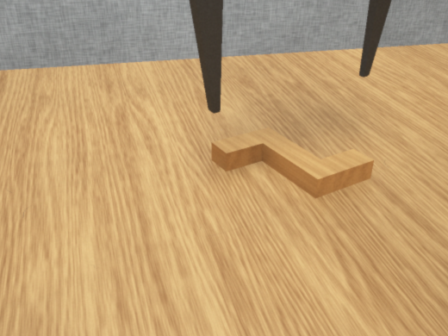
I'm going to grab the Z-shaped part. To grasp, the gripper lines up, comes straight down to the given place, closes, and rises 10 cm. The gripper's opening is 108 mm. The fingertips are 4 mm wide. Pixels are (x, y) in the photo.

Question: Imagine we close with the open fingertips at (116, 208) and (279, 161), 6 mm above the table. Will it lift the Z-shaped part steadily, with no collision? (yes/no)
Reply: no
